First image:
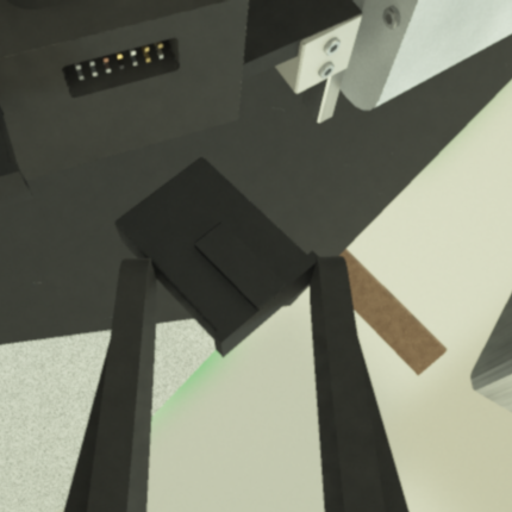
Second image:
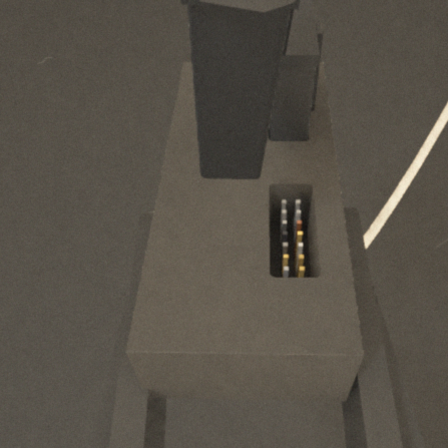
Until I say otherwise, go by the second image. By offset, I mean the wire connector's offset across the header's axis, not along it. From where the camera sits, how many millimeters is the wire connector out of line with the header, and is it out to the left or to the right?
9.4 mm, to the left

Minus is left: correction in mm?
9.4 mm

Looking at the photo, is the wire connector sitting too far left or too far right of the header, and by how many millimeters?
Too far left, 9.4 mm

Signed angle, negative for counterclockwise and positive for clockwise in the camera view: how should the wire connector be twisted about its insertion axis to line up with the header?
2°

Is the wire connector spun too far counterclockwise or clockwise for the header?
Counterclockwise

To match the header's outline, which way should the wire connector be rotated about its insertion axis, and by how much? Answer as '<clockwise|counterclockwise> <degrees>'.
clockwise 2

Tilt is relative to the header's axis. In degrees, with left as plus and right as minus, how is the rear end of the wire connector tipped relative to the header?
-5°

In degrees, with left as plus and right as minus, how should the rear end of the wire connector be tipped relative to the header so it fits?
+5°

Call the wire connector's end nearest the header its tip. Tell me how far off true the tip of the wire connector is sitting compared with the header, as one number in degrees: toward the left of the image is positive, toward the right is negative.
5°

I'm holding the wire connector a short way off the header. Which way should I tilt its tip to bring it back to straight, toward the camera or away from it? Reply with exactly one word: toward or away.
toward

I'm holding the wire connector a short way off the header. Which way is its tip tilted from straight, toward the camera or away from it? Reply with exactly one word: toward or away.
away
